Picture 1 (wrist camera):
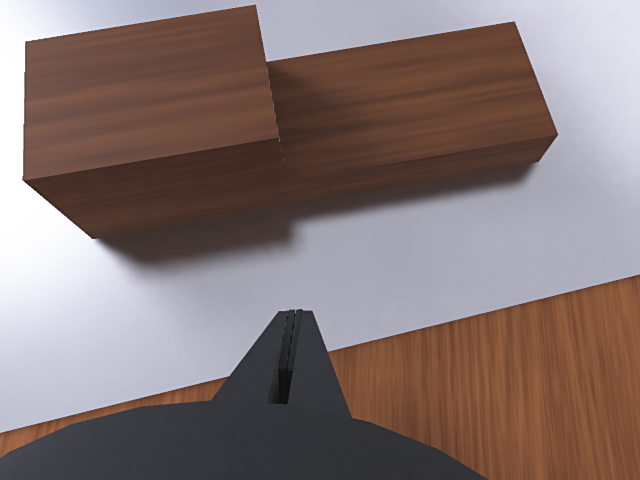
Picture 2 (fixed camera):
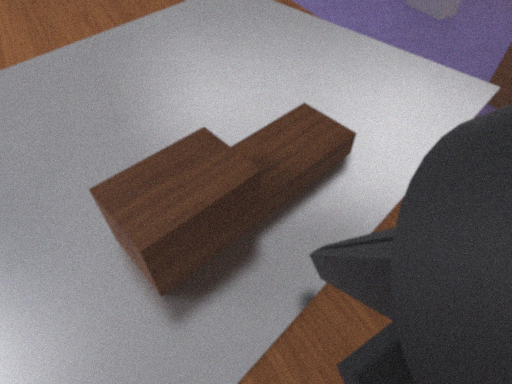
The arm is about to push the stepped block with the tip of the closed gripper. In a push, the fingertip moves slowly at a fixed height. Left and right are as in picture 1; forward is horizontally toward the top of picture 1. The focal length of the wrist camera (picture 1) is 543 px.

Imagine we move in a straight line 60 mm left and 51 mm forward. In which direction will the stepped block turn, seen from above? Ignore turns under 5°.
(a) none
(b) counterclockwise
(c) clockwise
c

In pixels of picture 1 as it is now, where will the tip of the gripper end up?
(101, 161)
